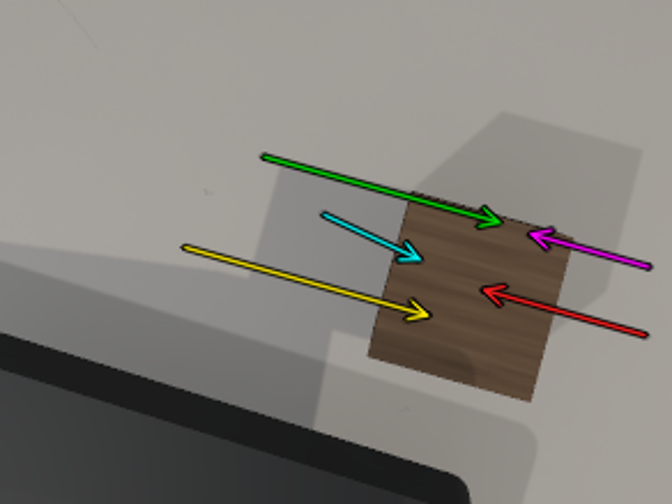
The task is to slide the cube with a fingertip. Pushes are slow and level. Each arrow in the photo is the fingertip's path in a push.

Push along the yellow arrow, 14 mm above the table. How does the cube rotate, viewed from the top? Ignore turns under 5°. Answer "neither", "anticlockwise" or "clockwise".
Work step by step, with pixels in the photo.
The push goes from (184, 247) to (427, 315).
In the photo, it goes mostly right.
The center of mass is at (465, 286).
The push's line passes below the center of mass.
Pushing right, below the center of mass, turns it counterclockwise.
Answer: anticlockwise
